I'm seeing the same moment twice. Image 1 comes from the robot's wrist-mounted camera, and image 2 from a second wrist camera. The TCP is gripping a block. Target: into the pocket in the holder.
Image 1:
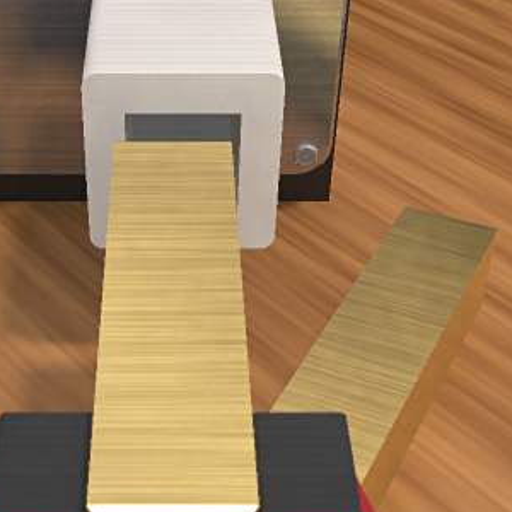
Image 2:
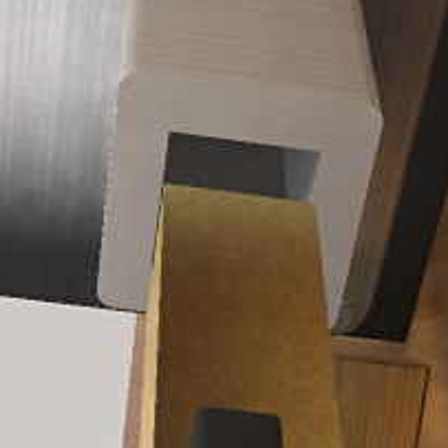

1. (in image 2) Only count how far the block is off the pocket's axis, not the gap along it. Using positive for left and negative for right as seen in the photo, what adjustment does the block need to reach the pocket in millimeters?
-0.7 mm

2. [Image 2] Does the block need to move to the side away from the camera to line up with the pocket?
No
